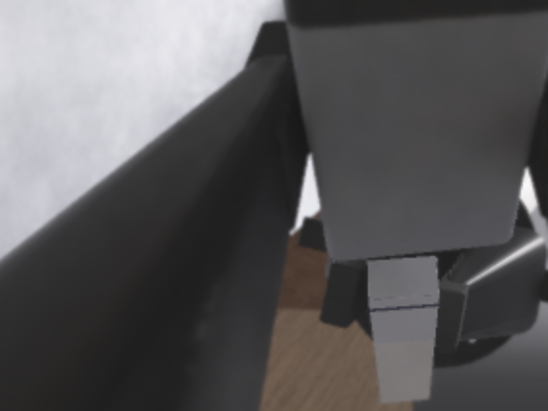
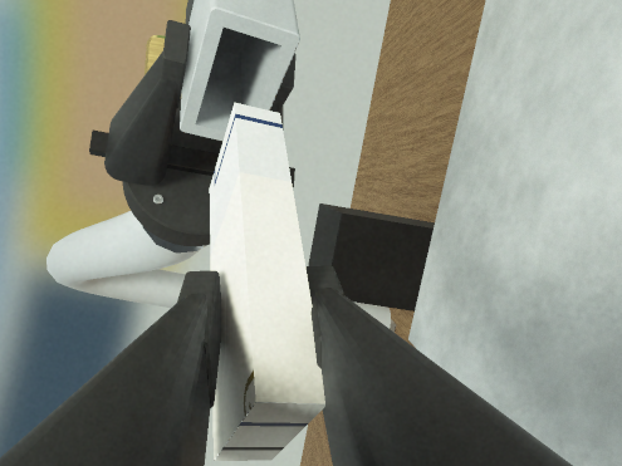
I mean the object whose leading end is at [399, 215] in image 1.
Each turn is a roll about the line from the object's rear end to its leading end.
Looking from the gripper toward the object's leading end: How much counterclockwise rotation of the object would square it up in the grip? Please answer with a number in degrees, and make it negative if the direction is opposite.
+18.2
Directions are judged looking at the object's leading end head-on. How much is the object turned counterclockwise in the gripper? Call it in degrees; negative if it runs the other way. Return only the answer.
+18.2
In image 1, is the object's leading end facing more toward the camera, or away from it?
toward
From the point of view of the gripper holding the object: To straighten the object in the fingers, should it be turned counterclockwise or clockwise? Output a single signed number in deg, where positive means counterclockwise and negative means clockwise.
+18.2
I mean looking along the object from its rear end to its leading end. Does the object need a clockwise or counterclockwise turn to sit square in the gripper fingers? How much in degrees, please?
counterclockwise, 18.2°
